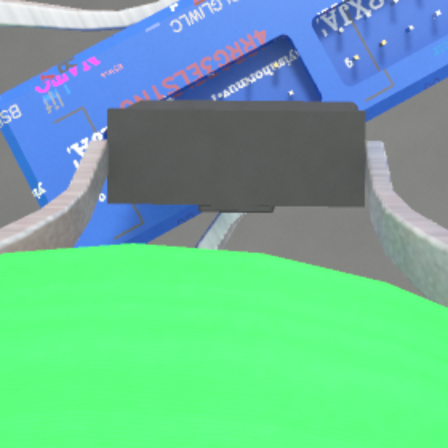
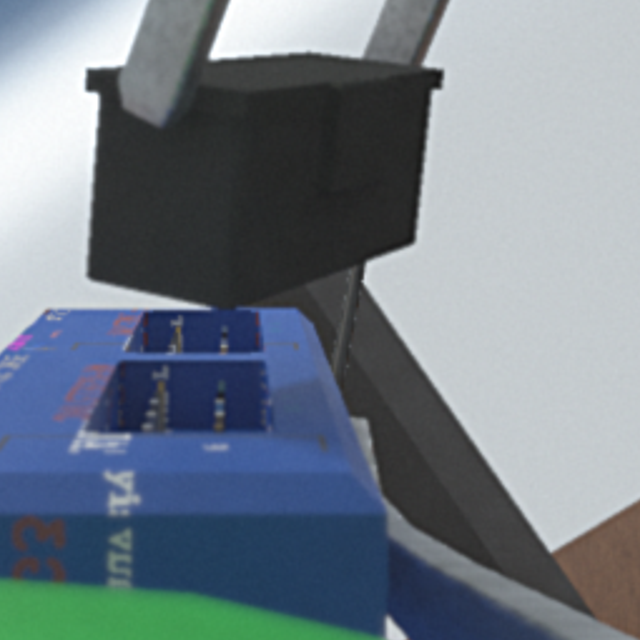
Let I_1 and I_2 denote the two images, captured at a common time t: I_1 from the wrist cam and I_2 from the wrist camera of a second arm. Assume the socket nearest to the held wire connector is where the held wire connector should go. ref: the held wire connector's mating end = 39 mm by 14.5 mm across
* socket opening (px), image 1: (213, 116)
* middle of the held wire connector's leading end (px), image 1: (246, 141)
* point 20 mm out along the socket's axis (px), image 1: (207, 113)
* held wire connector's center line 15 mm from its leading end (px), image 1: (237, 155)
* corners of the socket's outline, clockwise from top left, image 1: (99, 132), (287, 31), (325, 101), (137, 204)
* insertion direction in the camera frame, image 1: [-0.04, 0.11, 0.99]
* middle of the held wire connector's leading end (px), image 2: (265, 260)
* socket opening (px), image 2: (186, 391)
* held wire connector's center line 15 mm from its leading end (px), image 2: (280, 99)
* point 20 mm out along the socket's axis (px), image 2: (185, 170)
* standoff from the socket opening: 11.6 mm
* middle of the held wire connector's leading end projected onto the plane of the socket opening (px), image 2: (265, 385)
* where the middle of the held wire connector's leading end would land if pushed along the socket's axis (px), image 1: (247, 141)

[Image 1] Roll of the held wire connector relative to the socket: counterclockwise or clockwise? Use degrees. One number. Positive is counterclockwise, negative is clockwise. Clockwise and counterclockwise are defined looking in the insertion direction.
-28.9

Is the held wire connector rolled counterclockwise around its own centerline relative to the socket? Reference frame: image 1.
no

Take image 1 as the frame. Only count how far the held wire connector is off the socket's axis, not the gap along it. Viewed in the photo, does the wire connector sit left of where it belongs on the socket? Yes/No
No

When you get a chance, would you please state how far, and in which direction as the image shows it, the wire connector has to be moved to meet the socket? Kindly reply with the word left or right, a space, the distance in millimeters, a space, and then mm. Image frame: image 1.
left 6.5 mm

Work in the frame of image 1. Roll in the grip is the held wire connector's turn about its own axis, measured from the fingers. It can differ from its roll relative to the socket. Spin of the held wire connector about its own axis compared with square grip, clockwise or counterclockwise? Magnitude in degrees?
clockwise, 0.1°

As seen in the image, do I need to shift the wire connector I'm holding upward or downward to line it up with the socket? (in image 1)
upward

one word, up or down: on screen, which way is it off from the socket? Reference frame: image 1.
down

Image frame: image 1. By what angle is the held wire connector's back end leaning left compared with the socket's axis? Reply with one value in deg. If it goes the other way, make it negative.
4.5

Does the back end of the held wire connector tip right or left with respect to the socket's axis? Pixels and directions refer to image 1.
left

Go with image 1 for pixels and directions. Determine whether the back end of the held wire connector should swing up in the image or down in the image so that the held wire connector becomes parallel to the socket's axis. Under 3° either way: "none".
up

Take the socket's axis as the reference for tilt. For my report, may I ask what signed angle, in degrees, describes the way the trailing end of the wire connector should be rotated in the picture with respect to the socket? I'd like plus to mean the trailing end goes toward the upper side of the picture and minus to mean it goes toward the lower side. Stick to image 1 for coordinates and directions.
+8.1°
